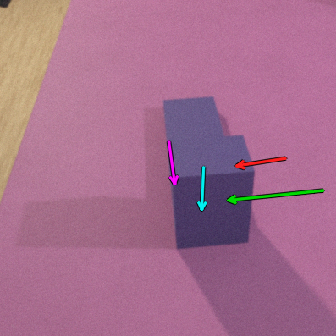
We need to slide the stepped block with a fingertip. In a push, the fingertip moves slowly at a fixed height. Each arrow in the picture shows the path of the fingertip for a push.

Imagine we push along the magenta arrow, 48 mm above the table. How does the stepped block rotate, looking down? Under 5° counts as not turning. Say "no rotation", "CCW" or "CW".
CCW
